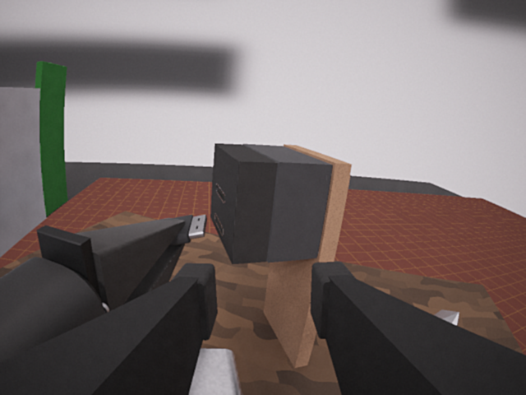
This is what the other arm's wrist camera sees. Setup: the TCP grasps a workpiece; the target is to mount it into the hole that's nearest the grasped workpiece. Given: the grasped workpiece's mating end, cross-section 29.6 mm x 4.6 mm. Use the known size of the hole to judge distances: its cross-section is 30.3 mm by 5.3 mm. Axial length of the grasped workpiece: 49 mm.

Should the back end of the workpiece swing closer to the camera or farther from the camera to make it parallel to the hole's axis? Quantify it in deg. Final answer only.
Closer, 18°

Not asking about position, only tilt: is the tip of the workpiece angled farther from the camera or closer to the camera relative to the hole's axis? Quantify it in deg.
Closer, 18°

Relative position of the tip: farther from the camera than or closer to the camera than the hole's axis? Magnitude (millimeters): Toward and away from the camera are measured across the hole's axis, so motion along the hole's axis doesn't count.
Hard to tell from this view: probably between 5.0 mm closer and 11.0 mm farther. I'd look again from closer, or from another side.

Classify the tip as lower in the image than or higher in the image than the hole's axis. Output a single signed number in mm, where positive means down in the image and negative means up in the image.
0.7

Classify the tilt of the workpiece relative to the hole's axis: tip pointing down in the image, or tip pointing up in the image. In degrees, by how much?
Up, 9°

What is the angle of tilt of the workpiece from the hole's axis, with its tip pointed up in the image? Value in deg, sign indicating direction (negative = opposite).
9

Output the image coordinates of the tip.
(205, 225)

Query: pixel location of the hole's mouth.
(218, 223)

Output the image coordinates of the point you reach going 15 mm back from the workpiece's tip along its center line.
(184, 228)

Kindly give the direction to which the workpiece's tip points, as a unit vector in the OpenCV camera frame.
[0.98, -0.19, 0.05]

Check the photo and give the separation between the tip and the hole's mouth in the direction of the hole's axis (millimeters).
9.9 mm
